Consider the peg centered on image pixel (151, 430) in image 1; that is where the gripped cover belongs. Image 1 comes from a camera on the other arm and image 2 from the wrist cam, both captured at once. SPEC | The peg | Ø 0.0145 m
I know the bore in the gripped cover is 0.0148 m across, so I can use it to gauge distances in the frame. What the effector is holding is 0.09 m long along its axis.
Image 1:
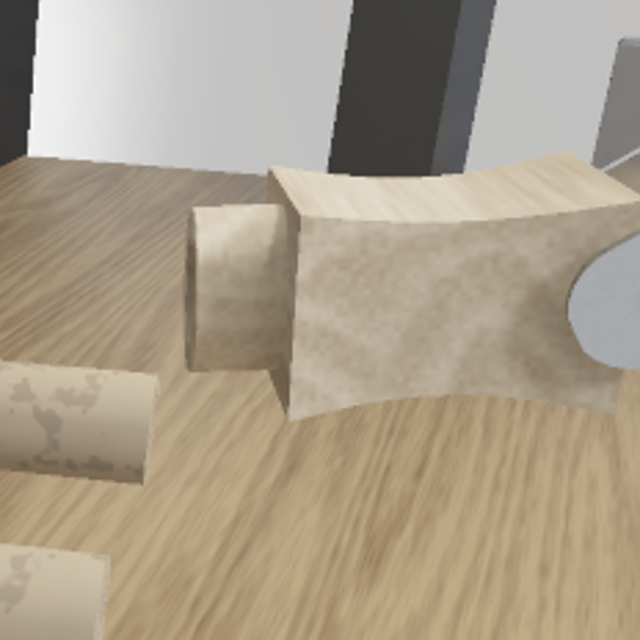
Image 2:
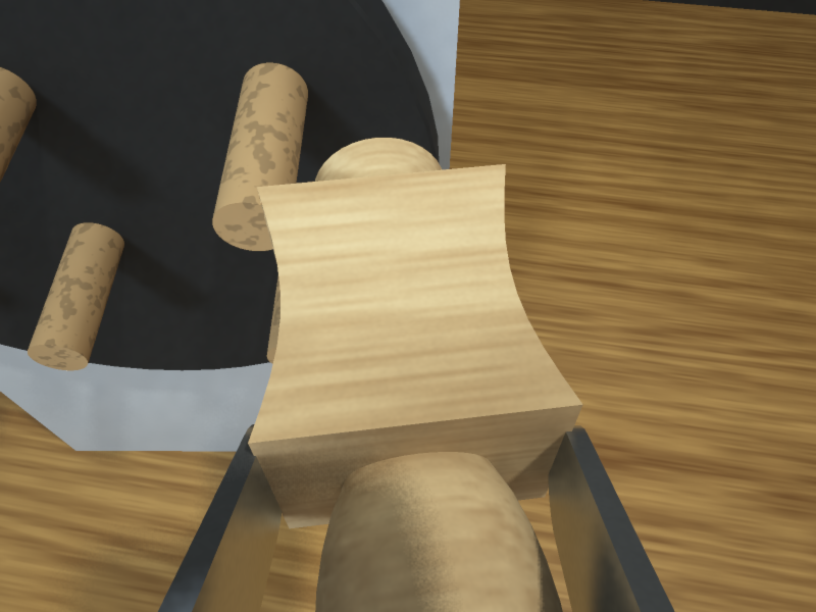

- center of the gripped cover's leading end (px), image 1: (189, 290)
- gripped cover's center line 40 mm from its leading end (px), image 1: (492, 279)
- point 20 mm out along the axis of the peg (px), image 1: (311, 445)
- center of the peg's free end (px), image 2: (251, 228)
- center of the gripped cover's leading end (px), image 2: (379, 189)
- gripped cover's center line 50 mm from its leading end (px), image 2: (416, 457)
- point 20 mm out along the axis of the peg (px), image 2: (235, 316)
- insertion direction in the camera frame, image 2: [0.01, -0.84, 0.54]
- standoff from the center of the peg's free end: 1.8 mm
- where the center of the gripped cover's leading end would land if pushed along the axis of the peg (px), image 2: (380, 182)
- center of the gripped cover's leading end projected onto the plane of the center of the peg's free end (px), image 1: (176, 289)
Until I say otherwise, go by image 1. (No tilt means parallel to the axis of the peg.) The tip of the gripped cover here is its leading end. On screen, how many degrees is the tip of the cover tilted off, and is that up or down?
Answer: 6.6°, down
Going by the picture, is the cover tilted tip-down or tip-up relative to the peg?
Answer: tip-down
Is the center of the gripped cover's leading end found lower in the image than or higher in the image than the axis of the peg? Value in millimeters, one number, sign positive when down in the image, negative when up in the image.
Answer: -19.0
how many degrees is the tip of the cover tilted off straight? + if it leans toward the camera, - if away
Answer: +5.7°
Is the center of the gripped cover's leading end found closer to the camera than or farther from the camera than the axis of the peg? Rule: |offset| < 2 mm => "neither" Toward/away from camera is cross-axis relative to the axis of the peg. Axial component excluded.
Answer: farther
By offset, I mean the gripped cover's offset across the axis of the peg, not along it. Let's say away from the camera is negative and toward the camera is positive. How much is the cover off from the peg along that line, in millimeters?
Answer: -20.9 mm
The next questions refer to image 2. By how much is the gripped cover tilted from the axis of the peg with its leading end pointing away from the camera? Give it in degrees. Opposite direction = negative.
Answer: 6.2
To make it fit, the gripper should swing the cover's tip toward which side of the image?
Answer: Right
